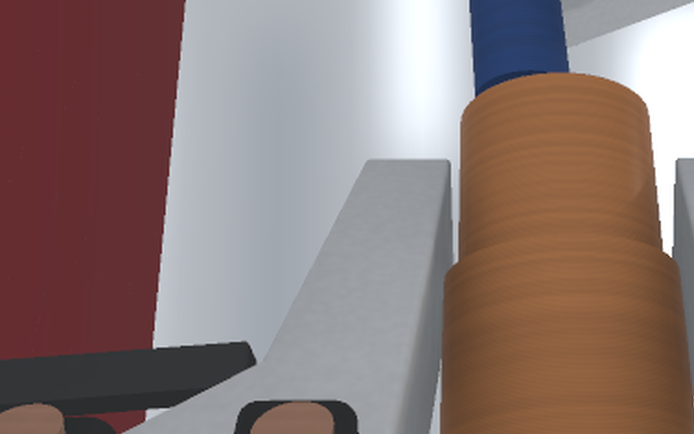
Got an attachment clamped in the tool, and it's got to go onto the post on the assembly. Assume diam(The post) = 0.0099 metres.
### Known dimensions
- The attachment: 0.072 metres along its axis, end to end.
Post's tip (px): (523, 95)
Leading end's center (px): (555, 119)
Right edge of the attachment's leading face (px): (648, 114)
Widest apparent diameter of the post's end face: 97 px
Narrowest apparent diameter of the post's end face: 47 px
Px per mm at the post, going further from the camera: 4.8
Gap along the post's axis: 4 mm
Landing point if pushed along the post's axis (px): (550, 81)
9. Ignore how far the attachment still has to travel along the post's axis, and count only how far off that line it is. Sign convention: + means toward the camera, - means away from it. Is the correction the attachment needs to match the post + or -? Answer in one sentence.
The correction is -.
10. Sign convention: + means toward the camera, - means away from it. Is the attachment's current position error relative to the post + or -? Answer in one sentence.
The error is +.
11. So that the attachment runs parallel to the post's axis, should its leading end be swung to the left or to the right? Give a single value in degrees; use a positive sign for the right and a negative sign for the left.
-3
